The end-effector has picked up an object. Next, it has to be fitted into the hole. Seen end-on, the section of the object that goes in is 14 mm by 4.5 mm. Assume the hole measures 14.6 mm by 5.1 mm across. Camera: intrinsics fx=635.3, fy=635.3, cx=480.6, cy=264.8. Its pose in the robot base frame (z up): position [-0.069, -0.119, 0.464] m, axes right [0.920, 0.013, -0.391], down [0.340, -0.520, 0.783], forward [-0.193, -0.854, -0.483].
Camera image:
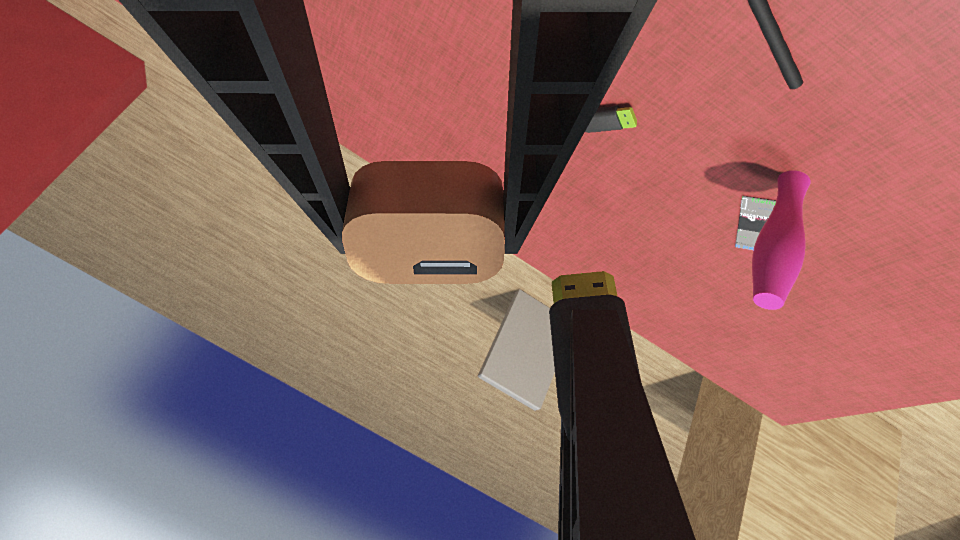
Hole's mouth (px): [445, 267]
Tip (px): [582, 279]
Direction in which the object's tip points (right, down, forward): [0.00, -0.70, 0.71]
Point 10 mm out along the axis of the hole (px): [443, 303]
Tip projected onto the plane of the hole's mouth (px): [581, 271]
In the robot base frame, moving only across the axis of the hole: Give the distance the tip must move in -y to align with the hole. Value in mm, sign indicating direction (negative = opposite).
-1
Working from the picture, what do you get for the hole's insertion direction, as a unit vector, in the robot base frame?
[-0.39, -0.13, -0.91]
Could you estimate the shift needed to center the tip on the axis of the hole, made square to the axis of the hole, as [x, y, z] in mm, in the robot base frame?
[-28.7, 1.1, 12.0]
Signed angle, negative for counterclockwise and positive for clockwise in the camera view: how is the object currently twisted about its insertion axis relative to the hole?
-8°
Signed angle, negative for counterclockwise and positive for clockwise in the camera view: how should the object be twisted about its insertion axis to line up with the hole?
8°
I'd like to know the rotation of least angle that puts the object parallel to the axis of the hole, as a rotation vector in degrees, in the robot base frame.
[6, 0, -3]
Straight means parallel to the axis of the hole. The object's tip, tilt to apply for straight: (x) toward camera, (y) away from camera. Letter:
x
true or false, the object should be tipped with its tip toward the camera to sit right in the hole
true
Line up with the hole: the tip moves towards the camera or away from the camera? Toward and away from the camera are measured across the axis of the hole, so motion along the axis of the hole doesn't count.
Towards
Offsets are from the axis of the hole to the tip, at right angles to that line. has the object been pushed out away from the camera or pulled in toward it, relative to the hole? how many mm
pushed out away from the camera, 4 mm
